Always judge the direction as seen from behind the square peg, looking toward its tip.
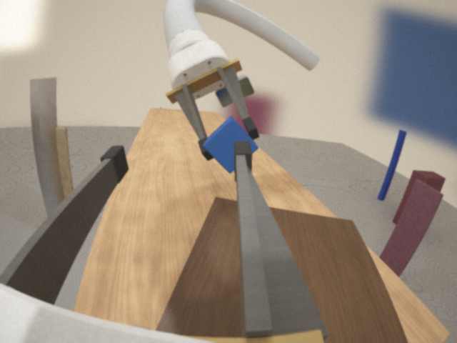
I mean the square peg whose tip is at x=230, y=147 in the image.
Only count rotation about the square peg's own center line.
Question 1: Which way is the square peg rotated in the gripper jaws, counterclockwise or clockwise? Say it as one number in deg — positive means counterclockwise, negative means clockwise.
-17.7
